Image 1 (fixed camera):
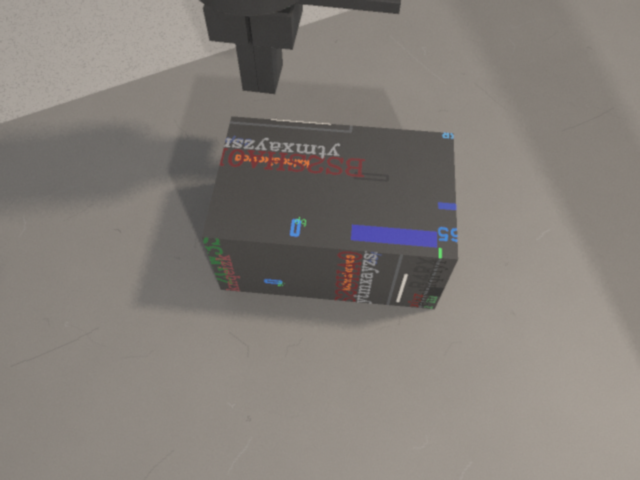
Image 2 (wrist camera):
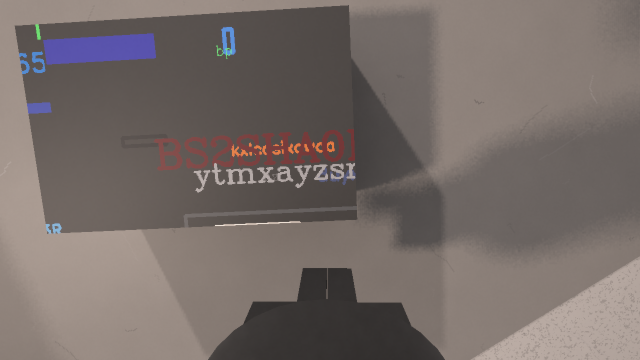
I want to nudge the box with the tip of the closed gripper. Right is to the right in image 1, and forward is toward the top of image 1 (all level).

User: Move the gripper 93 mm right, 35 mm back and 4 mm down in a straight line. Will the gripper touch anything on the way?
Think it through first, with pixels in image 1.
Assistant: Path of the gripper's tip: [263, 80] to [445, 136]
Height above the table: 52 mm to 48 mm
After 64 mm, a finger hits the box at [394, 128].
Answer: Yes.
